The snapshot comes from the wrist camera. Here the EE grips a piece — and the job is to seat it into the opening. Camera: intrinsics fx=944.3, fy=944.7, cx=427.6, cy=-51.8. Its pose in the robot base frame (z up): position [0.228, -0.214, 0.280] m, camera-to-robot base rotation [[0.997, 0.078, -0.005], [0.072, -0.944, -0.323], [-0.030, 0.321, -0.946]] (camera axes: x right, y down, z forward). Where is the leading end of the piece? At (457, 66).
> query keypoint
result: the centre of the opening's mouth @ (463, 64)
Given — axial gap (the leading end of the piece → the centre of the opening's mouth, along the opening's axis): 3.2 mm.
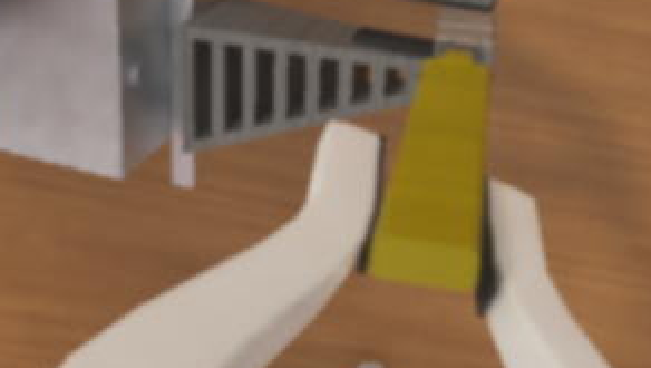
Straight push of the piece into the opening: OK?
Not yet. Tilt the piece's tail end 8° further from the camera, pivoting on its tip. Roll it 2° anticlockwise, as seen from its tail end. Shift the piece 1.1 mm to the right and 1.0 mm further from the camera. Then slide it straight in.

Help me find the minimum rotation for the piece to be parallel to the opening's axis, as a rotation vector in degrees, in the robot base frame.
[8, 2, 0]

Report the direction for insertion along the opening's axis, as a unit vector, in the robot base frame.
[0.03, 0.00, -1.00]

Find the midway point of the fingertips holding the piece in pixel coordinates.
(428, 165)

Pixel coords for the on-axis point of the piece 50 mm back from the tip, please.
(439, 173)

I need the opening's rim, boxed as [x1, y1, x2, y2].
[441, 44, 486, 84]

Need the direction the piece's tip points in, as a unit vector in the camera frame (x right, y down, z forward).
[0.08, -0.19, 0.98]

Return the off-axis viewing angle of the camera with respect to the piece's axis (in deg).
18°

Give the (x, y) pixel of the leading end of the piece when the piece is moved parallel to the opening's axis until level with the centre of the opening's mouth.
(458, 59)

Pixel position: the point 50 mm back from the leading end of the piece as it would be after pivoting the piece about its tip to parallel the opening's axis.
(449, 215)
